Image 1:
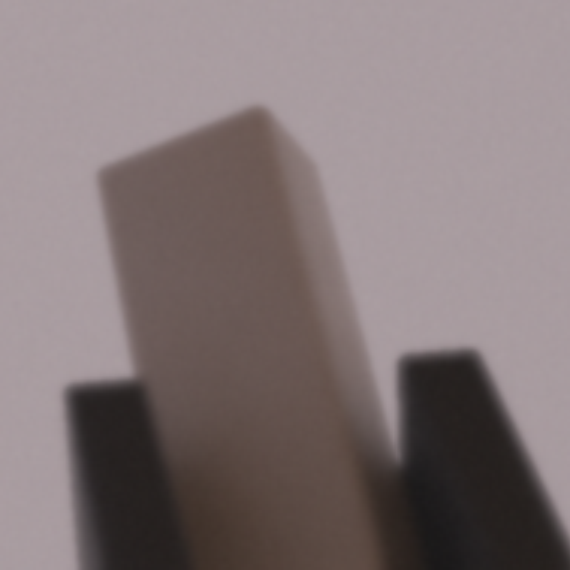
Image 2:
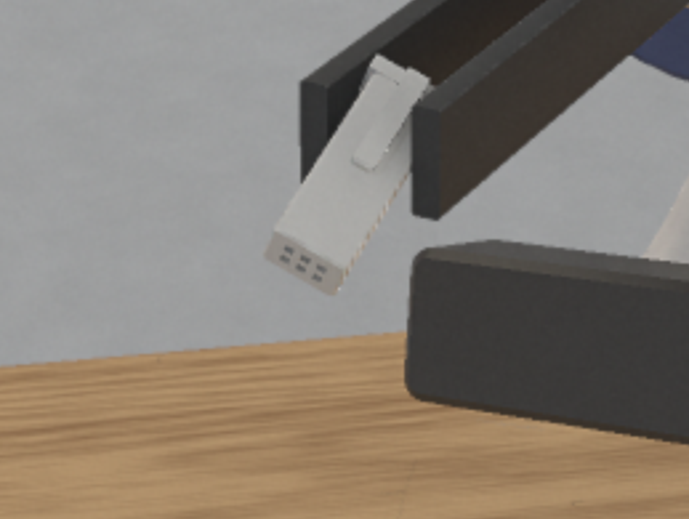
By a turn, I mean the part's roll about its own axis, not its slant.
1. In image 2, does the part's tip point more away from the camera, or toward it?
Toward

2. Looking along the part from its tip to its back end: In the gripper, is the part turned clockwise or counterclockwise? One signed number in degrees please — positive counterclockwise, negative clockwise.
-27.5
